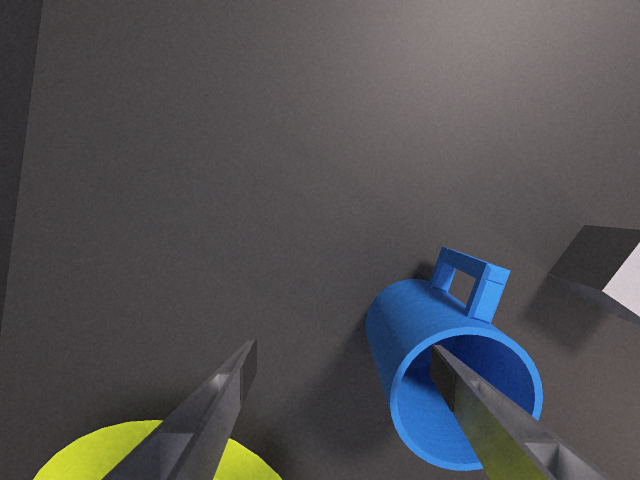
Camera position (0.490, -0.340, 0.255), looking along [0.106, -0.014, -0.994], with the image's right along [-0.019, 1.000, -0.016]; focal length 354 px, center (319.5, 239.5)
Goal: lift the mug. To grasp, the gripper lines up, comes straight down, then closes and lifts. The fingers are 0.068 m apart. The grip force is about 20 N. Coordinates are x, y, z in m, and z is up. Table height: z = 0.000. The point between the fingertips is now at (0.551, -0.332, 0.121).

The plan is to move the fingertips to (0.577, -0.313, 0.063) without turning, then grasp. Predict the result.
It's held firmly, and lifts cleanly.

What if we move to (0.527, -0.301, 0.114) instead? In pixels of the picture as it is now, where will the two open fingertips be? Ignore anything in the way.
(336, 295) and (504, 299)

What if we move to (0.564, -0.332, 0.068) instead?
(275, 337) and (400, 340)

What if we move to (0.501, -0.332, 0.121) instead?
(257, 231) and (437, 234)

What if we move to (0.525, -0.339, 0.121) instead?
(238, 292) and (414, 296)

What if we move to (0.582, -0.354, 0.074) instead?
(232, 373) and (359, 376)

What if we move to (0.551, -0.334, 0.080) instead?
(269, 321) and (403, 324)

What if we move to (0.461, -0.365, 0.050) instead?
(222, 149) and (342, 151)

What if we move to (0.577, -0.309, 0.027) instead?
(318, 332) and (420, 335)
